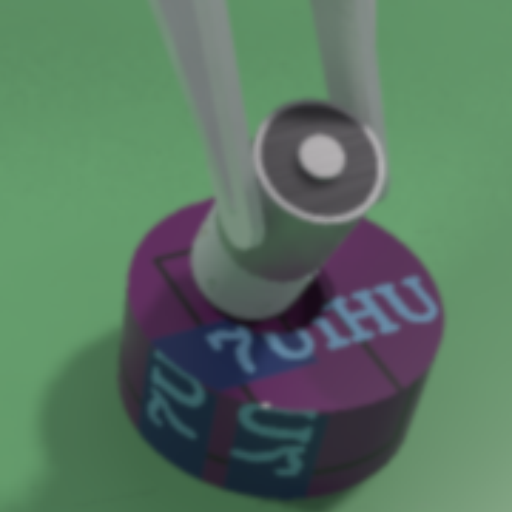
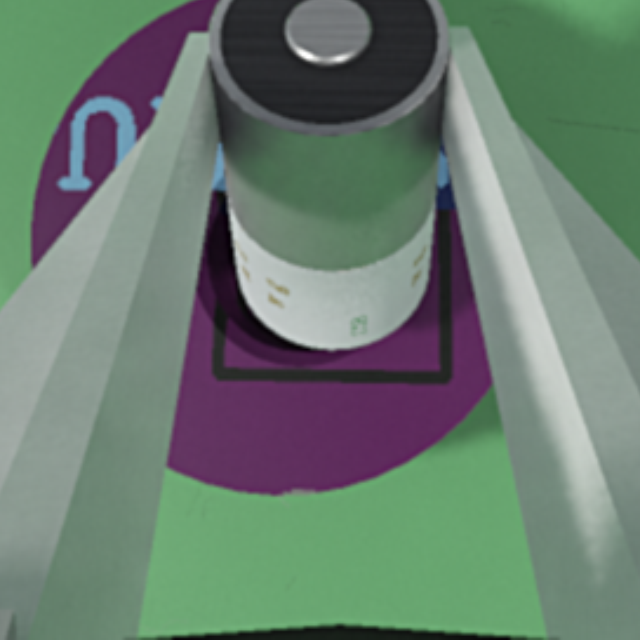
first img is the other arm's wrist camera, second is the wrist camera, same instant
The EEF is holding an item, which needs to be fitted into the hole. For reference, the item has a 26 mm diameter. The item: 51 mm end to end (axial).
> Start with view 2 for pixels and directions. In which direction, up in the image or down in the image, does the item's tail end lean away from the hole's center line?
up
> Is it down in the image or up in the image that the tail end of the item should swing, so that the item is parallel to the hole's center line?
down
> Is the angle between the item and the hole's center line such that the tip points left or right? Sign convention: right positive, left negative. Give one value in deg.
-5
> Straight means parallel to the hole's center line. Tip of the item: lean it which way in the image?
Right
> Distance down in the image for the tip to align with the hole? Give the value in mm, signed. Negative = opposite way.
-2
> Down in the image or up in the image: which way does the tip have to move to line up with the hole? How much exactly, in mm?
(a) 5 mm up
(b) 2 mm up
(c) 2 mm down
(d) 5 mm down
b
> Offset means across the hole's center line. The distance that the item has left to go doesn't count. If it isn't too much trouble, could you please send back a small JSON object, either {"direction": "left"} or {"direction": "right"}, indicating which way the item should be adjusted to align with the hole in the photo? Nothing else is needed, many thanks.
{"direction": "left"}
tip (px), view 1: (247,264)
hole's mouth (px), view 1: (267,286)
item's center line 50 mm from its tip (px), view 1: (320,159)
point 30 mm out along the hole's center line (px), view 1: (290,180)
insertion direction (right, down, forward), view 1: [-0.10, 0.65, 0.76]
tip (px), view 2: (333,262)
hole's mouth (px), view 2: (299,253)
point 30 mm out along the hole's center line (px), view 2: (269,235)
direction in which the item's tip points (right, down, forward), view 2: [0.05, 0.60, 0.80]
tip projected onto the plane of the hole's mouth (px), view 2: (337,265)
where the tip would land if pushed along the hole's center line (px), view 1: (243,287)
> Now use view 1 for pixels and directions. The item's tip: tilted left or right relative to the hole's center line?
left
